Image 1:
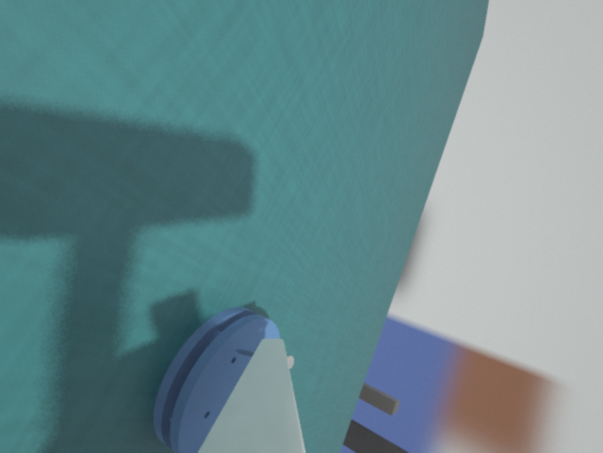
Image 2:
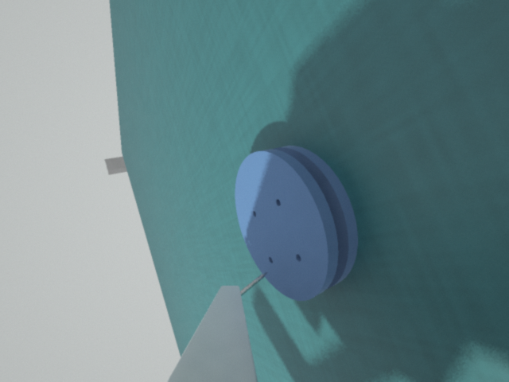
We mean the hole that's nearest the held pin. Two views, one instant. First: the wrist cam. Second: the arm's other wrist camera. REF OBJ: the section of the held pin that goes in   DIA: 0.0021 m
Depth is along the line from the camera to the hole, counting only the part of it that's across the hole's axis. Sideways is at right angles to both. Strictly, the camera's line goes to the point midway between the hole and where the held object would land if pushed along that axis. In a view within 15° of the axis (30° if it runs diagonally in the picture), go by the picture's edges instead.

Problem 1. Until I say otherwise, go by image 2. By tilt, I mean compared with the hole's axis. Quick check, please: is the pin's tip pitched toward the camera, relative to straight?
Yes

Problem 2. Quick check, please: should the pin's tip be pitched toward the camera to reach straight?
No

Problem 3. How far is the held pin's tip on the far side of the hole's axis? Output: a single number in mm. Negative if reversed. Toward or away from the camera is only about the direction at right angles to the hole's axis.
5.4

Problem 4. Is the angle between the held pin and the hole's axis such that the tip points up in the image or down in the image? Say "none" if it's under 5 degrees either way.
Up

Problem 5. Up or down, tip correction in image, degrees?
Down 13°
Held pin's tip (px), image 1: (235, 350)
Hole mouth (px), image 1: (233, 360)
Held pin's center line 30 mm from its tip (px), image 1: (286, 361)
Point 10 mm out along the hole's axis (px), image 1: (250, 370)
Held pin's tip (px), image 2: (267, 272)
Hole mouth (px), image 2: (270, 260)
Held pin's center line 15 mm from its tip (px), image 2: (243, 291)
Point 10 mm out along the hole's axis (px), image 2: (253, 267)
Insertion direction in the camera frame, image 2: [0.85, -0.23, 0.48]
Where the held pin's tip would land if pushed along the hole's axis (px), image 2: (269, 270)
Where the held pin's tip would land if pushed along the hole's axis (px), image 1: (232, 349)

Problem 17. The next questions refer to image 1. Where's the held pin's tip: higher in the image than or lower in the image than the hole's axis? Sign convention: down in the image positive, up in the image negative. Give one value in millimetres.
-3.8

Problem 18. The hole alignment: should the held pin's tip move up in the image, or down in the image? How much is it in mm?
Down, 3.8 mm
